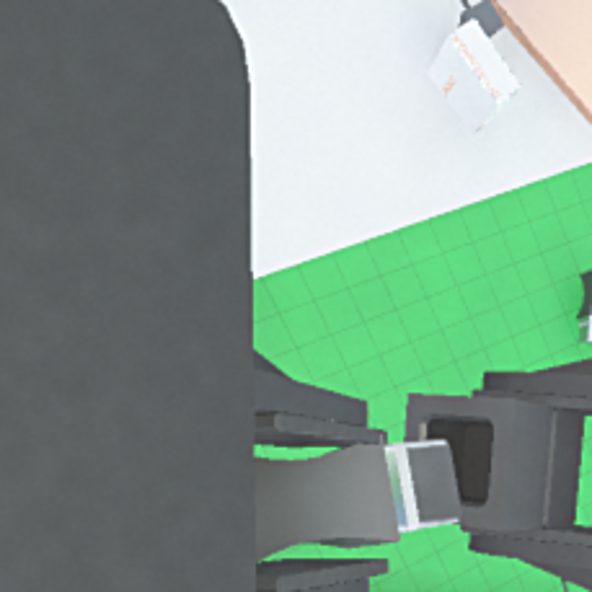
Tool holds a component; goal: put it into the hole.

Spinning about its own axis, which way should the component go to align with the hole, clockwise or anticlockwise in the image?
It should go clockwise.
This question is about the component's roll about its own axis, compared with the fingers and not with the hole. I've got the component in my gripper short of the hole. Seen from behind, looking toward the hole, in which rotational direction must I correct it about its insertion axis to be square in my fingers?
Clockwise
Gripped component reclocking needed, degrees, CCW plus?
-6.1°
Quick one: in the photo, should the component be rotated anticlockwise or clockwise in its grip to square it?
It should be rotated clockwise in its grip.
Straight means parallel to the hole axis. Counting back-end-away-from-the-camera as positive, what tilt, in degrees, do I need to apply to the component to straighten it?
-18.8 degrees
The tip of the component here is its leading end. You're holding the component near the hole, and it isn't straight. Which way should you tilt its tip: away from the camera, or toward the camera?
away
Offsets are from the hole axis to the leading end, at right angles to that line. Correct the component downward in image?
No
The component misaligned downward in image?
Yes
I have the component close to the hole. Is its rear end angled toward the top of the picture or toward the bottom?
Bottom
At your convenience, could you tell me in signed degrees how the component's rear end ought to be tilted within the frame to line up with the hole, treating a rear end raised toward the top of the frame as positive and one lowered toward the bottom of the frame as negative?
+8.3°
